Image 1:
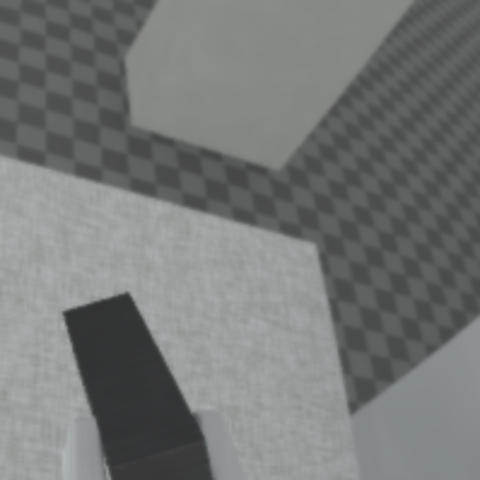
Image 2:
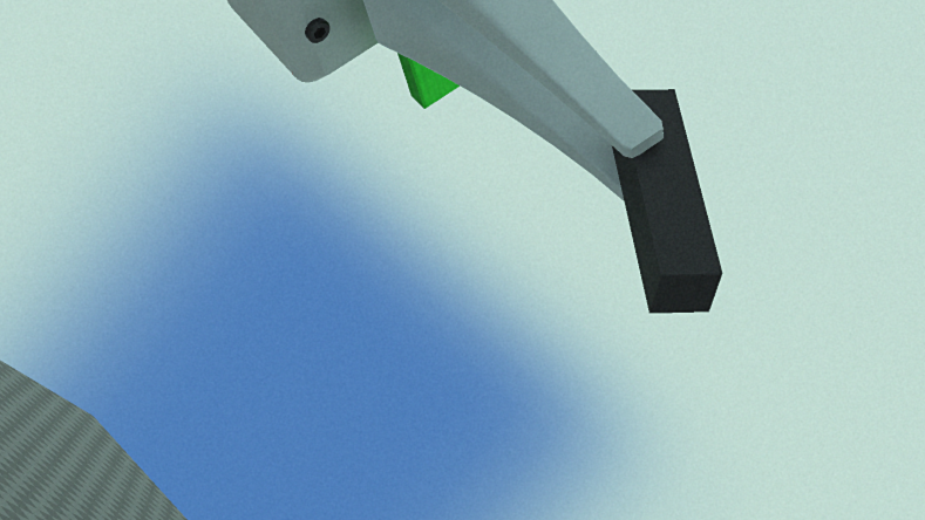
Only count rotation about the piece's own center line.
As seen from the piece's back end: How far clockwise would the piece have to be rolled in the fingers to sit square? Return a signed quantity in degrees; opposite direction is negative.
17.1
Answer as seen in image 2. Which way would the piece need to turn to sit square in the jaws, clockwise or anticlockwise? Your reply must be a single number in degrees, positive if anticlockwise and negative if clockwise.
17.1
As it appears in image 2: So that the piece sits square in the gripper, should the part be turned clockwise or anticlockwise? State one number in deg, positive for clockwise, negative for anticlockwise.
-17.1
